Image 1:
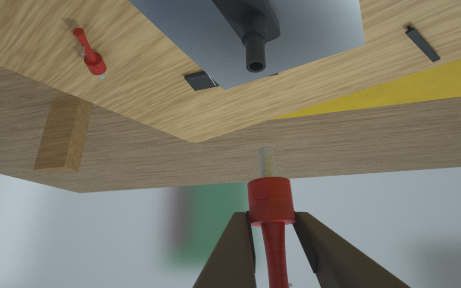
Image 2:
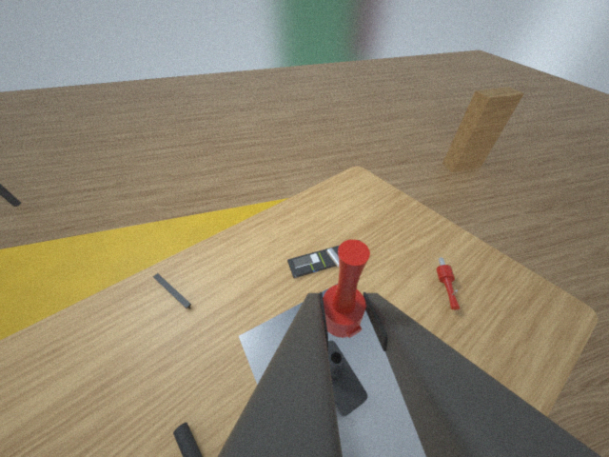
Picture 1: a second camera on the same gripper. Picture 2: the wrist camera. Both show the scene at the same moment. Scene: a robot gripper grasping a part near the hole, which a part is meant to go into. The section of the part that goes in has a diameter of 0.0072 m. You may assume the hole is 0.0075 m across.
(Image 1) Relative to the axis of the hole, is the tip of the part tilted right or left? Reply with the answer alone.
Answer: left
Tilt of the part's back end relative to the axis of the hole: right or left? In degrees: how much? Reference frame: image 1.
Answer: 2° right
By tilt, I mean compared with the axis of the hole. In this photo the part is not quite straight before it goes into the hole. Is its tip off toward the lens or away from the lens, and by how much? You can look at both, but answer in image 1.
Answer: Away from the lens, 3°
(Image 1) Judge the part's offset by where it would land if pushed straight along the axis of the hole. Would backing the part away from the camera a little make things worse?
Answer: Yes
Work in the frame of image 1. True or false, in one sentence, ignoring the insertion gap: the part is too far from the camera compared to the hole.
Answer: True, it is too far from the camera.
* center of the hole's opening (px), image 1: (255, 66)
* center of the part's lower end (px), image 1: (264, 148)
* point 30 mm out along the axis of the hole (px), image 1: (258, 116)
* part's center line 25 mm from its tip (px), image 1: (270, 199)
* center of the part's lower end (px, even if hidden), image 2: (338, 329)
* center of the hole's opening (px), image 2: (336, 357)
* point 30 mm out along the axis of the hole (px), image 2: (340, 342)
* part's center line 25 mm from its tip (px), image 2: (342, 311)
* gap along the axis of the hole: 0.047 m
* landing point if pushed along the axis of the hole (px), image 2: (332, 355)
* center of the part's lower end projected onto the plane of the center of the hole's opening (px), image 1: (260, 68)
